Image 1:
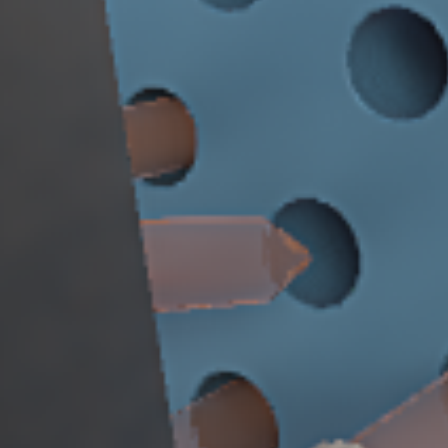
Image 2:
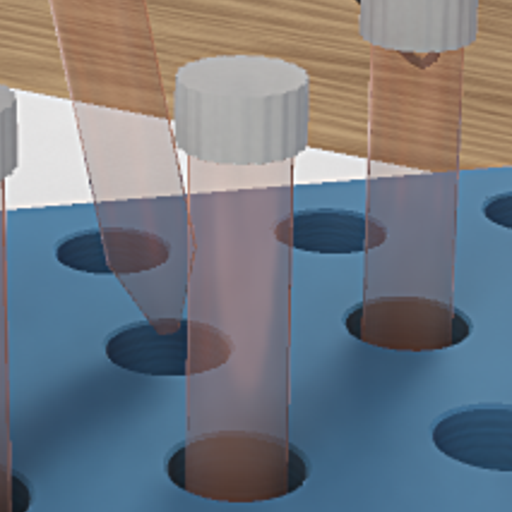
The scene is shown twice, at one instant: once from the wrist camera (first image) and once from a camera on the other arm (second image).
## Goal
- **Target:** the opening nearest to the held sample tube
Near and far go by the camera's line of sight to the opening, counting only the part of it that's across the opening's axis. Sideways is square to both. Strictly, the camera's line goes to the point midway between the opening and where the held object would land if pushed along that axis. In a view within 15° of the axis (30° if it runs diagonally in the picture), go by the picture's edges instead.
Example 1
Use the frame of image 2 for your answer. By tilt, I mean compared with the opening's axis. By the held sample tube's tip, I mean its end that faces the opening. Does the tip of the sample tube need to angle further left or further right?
Further left

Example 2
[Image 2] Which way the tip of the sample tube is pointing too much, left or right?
It points too much to the right.

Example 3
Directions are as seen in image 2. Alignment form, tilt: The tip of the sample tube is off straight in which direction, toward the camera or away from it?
The tip is off straight by 3° toward the camera.
